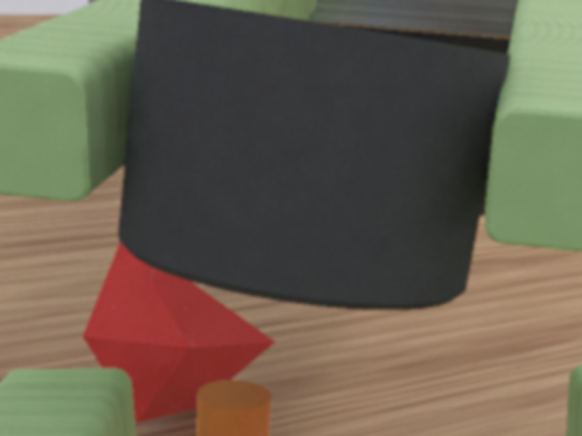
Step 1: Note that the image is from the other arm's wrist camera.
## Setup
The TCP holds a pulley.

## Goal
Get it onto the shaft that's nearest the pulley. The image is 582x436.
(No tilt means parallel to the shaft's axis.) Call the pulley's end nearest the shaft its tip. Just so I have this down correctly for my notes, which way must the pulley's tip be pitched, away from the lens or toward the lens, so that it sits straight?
Away
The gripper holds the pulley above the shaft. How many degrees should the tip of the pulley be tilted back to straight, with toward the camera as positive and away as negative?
-6°
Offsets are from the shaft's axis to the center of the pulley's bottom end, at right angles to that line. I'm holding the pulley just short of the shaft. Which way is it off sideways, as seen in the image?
Right.
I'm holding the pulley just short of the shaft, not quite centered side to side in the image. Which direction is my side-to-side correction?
Leftward.
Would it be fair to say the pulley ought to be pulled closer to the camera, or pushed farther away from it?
pulled
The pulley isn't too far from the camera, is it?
Yes, it is.
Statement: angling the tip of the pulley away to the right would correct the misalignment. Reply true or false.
true
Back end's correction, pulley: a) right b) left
b
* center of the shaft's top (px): (234, 394)
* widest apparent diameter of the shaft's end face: 74 px
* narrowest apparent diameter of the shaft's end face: 30 px
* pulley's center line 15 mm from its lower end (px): (317, 98)
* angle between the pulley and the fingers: 80°
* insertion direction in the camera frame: [-0.08, 0.90, 0.42]
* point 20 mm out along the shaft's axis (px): (243, 184)
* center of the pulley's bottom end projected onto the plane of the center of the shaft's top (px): (285, 387)
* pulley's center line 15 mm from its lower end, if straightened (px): (304, 99)
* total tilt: 8°
